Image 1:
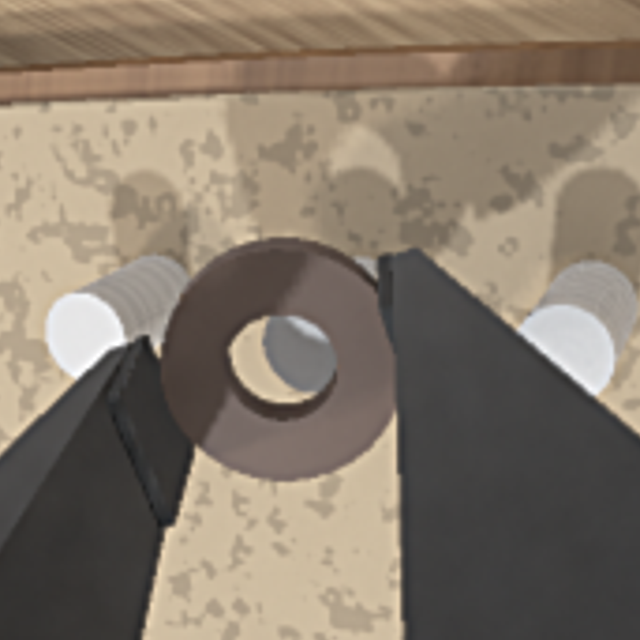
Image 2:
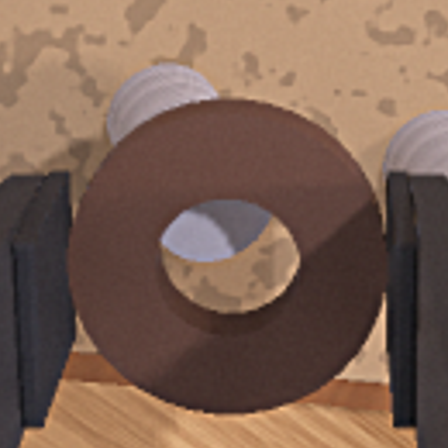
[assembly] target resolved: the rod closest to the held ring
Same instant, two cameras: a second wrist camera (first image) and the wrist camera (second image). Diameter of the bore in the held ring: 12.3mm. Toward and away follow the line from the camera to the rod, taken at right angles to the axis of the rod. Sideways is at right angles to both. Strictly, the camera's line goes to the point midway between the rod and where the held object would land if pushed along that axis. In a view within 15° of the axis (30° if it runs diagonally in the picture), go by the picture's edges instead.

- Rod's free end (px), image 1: [308, 346]
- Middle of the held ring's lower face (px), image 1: [284, 352]
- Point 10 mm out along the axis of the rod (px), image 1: [276, 372]
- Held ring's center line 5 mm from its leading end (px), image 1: [282, 367]
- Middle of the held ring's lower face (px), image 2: [230, 247]
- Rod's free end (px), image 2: [212, 203]
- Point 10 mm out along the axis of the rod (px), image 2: [240, 252]
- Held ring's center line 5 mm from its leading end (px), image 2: [227, 266]
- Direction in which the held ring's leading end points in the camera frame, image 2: [0.00, -0.29, 0.96]
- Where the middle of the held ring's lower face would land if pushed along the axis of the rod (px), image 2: [213, 216]
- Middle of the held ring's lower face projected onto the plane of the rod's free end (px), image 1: [304, 336]
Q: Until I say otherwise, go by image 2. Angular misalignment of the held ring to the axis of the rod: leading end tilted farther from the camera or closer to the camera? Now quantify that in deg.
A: 14° farther
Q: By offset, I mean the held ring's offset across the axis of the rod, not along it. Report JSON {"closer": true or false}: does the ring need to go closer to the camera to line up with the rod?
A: {"closer": true}
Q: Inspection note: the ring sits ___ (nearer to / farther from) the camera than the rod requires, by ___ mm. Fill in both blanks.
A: Farther from, 1.2 mm
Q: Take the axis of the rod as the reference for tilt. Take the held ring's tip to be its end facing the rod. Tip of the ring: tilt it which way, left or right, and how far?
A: 12° to the left
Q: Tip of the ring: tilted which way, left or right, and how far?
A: 12° to the right
